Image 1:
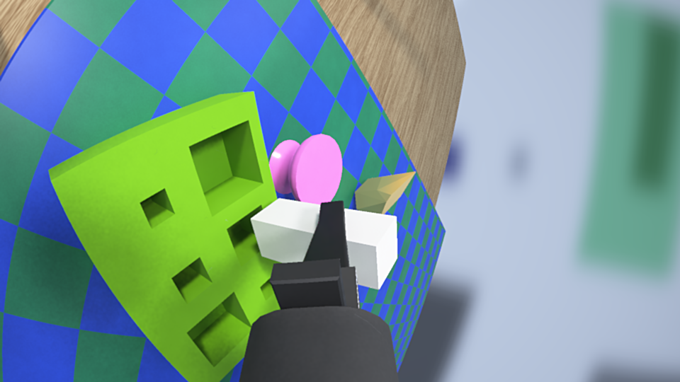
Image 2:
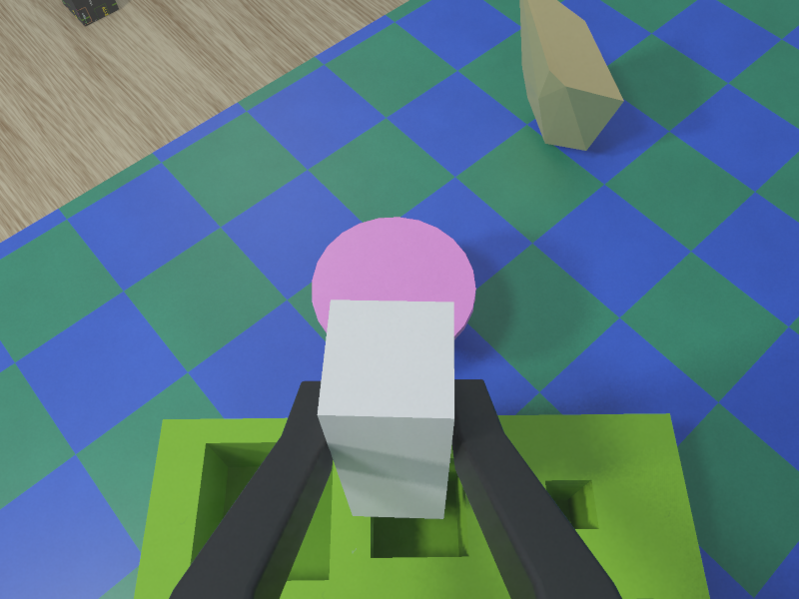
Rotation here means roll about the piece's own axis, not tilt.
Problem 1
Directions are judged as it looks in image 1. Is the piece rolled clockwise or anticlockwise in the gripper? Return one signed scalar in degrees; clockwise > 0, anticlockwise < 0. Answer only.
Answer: +3
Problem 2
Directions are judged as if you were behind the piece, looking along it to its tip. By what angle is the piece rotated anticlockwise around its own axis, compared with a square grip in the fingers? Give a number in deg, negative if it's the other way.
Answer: -3
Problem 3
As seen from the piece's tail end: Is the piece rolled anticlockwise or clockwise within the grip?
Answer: Clockwise
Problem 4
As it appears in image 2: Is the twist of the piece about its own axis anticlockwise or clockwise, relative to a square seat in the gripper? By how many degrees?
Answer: Clockwise, 3°
